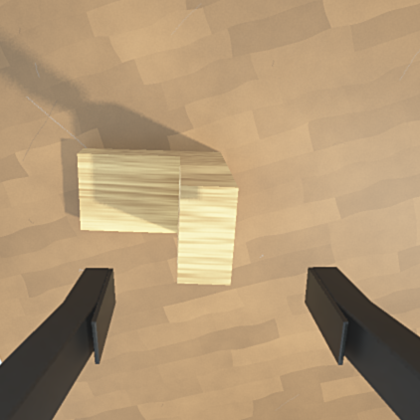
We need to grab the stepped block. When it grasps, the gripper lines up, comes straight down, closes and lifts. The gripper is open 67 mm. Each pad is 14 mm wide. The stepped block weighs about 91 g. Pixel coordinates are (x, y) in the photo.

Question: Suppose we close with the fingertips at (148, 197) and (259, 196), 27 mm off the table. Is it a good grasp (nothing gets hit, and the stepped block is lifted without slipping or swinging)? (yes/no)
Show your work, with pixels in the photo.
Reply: Way in: clear.
The fingers overlap it by 46 mm from their tips.
Width at the pads: 26 mm
Once gripped, the pads press on it head-on.
Weight: about 91 g
Center of mass: (175, 202), 16 mm horizontally from the middle of where it's gripped
The pads can hold that.
Answer: yes
